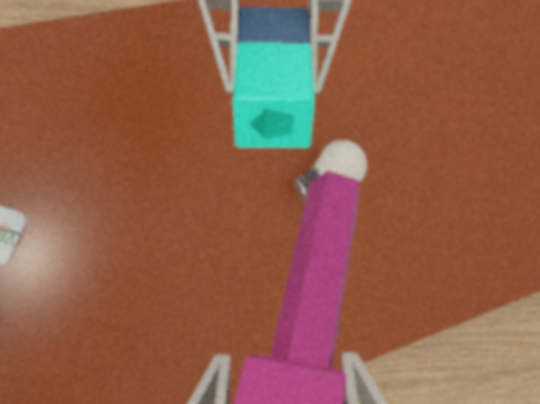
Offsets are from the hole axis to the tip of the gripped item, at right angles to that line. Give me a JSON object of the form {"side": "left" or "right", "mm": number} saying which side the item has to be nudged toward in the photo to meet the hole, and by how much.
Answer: {"side": "left", "mm": 15.6}
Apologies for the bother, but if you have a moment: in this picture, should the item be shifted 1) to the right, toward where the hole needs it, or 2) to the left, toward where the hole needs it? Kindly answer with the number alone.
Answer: 2
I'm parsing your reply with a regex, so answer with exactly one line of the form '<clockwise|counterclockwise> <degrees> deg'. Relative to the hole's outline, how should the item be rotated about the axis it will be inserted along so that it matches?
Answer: clockwise 6 deg
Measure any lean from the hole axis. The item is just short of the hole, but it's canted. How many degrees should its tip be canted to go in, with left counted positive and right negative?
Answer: +13°
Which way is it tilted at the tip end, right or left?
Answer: right
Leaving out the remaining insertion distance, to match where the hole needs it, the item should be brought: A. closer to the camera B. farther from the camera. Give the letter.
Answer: B
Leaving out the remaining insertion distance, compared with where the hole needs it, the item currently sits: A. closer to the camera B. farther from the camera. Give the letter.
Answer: A
